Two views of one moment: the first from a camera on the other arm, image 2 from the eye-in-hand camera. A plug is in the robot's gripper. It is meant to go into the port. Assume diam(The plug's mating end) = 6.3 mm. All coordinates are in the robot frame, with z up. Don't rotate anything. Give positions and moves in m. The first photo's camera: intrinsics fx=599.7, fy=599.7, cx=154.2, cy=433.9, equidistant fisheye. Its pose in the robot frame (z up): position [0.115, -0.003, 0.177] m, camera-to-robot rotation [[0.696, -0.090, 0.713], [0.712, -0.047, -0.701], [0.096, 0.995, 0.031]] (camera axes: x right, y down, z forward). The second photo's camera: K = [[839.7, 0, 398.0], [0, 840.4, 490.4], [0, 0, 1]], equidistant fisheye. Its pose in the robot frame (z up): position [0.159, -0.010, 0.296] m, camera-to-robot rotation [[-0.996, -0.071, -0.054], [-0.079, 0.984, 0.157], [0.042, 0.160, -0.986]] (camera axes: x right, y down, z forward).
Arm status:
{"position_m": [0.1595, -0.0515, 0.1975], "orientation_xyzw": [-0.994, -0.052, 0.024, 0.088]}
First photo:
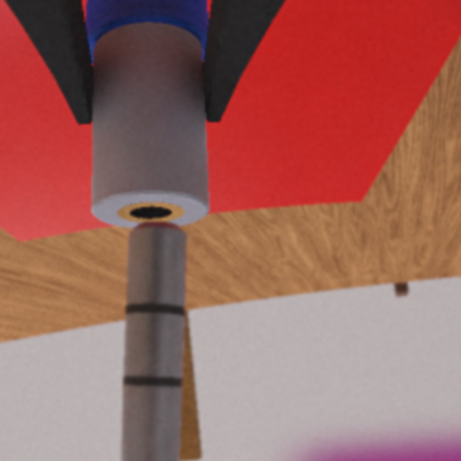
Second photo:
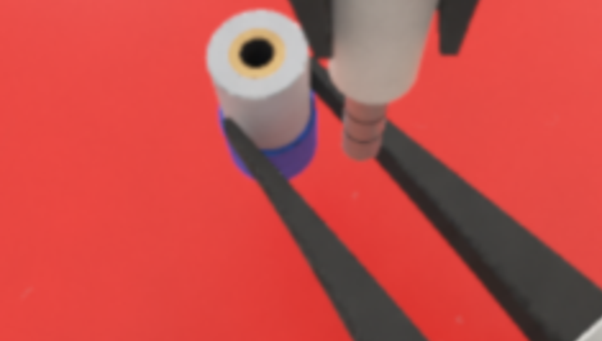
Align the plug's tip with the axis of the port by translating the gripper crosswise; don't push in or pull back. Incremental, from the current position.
[0.0204, -0.0210, -0.0006]
